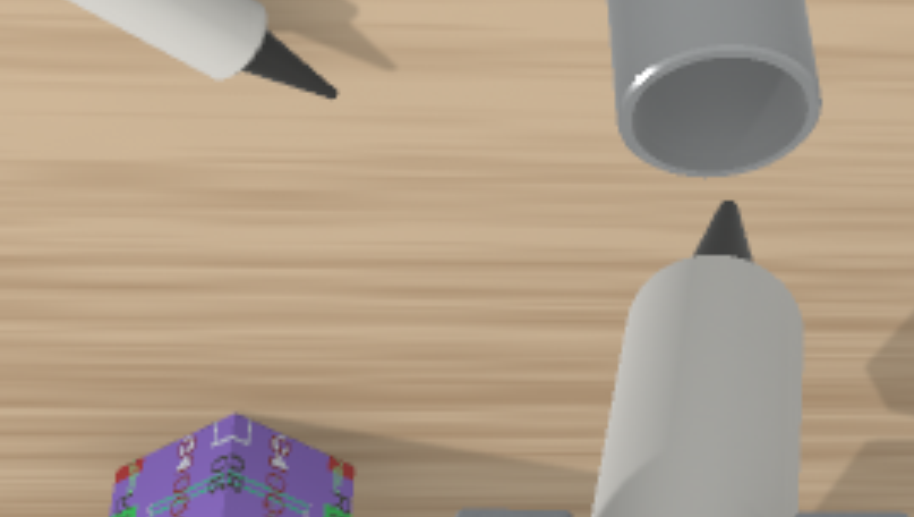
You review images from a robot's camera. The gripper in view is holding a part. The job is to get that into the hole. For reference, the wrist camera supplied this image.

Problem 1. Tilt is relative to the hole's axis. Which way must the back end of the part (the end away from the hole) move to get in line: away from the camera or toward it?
Away from the camera
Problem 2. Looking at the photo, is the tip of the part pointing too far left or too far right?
It's pointing too far right.
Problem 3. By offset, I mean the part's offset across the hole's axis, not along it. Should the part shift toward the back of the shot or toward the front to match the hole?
Toward the front
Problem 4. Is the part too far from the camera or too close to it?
Too far from the camera, by 5.1 mm.
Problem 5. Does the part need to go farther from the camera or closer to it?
Closer to the camera, by 5.1 mm.
